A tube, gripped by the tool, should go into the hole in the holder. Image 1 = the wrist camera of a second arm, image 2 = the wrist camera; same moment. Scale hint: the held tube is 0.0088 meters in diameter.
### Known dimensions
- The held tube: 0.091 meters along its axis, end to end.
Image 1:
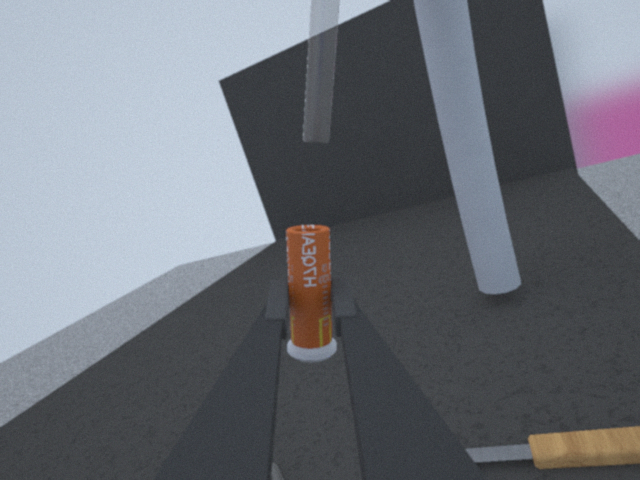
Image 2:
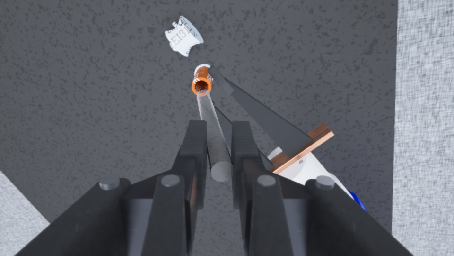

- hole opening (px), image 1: (307, 228)
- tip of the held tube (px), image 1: (315, 142)
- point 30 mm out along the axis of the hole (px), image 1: (304, 141)
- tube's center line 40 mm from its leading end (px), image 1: (324, 10)
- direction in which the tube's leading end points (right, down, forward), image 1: [-0.07, 0.95, 0.29]
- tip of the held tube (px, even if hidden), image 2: (203, 95)
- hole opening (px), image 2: (201, 87)
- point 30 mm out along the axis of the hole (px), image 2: (198, 99)
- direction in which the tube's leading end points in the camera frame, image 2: [-0.17, -0.41, 0.90]
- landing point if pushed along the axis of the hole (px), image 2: (205, 84)
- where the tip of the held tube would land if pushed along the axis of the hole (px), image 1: (318, 228)
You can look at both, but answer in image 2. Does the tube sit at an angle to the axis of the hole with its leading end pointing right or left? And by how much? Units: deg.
left, 8°
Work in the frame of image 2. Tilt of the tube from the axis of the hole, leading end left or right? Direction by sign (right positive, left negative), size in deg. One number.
-8
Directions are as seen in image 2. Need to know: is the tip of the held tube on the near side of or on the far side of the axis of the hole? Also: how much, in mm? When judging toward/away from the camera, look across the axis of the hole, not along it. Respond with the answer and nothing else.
near side, 2.7 mm
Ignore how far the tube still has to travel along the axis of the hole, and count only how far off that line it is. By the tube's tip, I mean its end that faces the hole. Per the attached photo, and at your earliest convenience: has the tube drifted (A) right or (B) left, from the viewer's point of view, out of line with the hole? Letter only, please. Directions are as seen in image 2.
A
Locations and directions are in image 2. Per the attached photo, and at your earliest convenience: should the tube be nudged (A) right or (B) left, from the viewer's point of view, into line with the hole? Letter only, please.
B
